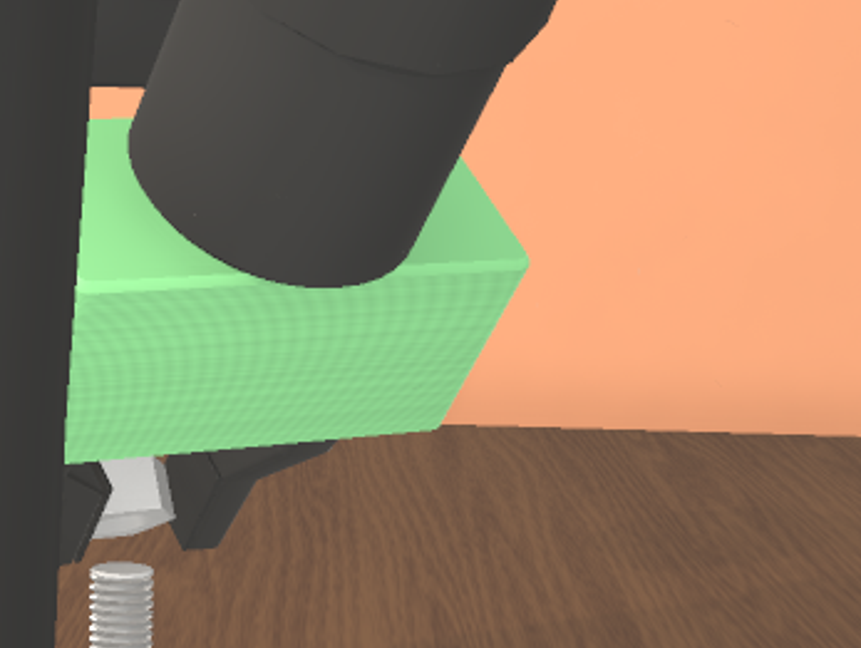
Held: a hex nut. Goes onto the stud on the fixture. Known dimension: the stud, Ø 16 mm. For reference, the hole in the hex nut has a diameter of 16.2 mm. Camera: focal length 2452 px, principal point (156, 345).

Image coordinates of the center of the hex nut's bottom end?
(118, 524)

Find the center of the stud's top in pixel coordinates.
(122, 568)

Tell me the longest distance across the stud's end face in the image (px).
59 px

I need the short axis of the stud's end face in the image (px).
12 px

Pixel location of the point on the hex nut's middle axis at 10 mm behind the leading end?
(111, 485)

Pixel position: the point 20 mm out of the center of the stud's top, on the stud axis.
(123, 487)

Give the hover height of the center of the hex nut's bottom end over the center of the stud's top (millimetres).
9.2 mm

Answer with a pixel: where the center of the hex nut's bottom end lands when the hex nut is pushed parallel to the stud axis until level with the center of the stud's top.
(118, 561)

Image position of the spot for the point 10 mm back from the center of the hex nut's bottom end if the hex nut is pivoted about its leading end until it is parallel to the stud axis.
(119, 484)

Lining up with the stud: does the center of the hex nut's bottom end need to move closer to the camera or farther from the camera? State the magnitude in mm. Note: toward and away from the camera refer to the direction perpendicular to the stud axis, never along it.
Can't tell exactly from this view: probably between 12.0 mm closer and 1.0 mm farther. I'd look again from closer, or from another side.

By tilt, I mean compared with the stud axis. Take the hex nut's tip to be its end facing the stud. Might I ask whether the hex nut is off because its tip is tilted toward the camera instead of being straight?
Yes

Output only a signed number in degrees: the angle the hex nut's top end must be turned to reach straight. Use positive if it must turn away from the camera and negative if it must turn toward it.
-23.4

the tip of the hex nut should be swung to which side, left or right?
left

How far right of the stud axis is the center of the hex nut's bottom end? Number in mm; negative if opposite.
-1.0

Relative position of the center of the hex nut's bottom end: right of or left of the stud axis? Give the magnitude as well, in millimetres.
left, 1.0 mm
